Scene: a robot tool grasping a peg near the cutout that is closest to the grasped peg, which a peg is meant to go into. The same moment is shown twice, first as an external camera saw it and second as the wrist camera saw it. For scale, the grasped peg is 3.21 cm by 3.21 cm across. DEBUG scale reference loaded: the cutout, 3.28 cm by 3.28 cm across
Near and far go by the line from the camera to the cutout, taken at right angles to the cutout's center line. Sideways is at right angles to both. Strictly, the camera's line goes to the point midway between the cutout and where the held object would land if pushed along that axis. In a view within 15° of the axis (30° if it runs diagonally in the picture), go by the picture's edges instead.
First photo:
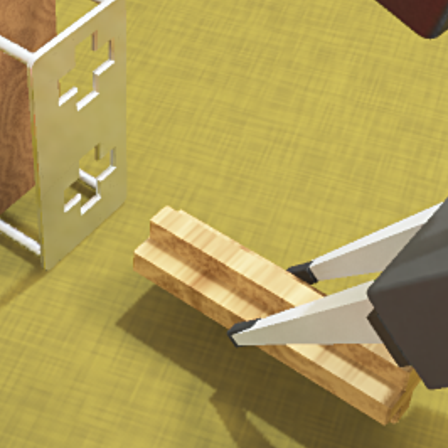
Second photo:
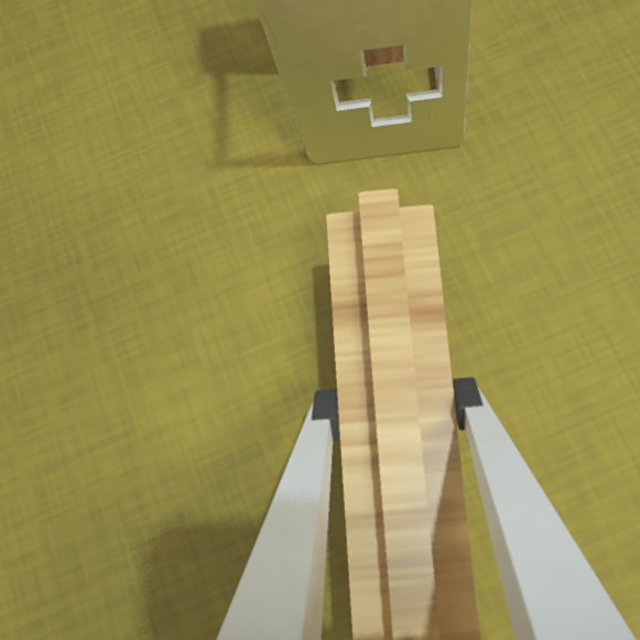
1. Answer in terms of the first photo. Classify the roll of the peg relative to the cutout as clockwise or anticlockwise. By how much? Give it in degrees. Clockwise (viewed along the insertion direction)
3 degrees clockwise
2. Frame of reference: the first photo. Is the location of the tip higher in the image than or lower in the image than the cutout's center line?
lower
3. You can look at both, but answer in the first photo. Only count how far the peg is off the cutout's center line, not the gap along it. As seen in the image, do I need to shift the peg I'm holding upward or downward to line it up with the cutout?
upward
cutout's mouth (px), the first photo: x=90, y=179
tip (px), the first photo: x=155, y=238
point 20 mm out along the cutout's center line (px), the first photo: x=125, y=199
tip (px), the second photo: x=380, y=216
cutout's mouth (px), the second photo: x=387, y=89
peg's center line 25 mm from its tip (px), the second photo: x=386, y=291
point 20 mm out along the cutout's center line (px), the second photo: x=392, y=144
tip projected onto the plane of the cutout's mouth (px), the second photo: x=370, y=101
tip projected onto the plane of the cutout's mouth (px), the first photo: x=81, y=194
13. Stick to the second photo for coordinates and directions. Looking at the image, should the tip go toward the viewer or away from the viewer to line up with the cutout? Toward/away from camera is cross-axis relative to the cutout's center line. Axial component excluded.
toward
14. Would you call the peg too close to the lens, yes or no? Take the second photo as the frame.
No
